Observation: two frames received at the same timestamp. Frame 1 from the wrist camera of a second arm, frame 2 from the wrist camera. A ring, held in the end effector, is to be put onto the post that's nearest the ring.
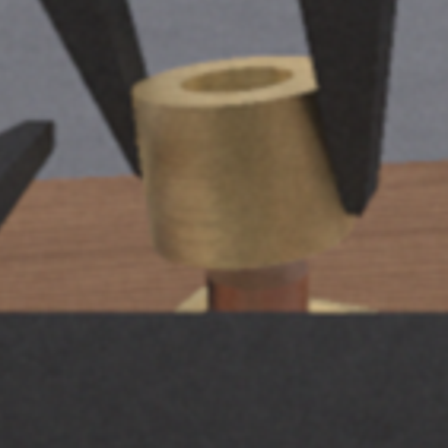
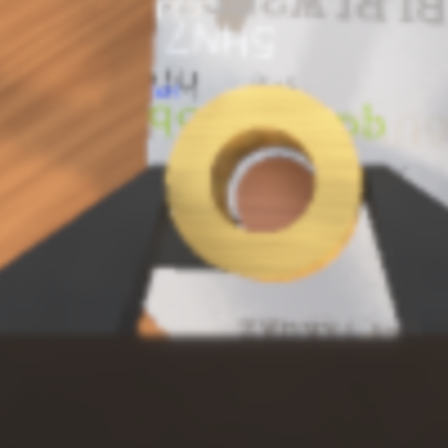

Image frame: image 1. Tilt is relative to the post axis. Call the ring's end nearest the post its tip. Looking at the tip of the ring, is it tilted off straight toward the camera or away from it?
Toward
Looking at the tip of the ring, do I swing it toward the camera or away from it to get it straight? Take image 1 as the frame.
Away
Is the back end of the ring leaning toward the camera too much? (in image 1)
No
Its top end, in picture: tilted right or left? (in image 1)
left
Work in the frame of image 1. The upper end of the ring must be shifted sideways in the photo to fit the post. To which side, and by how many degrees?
Right, 4°
